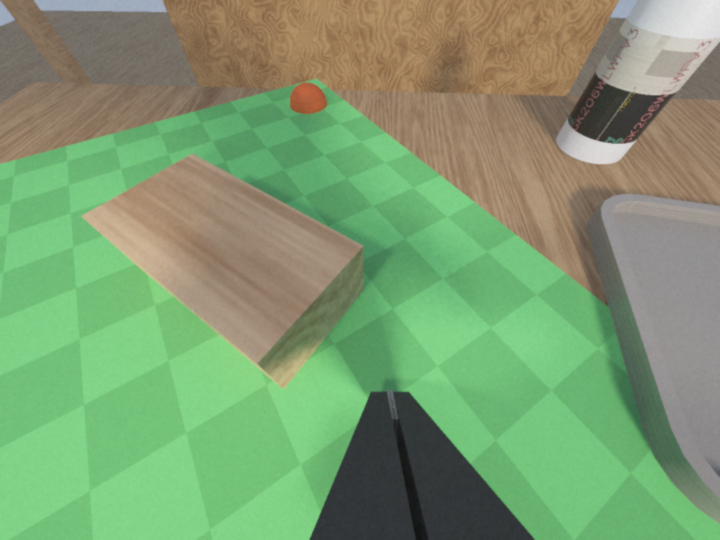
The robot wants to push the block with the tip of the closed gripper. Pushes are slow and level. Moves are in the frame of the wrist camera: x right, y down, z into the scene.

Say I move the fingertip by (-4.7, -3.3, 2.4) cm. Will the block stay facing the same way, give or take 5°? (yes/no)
yes

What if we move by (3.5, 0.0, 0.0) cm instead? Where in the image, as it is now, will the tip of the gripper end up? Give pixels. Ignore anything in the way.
(483, 402)

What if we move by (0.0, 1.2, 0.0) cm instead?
(389, 435)

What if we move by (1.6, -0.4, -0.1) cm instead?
(433, 392)
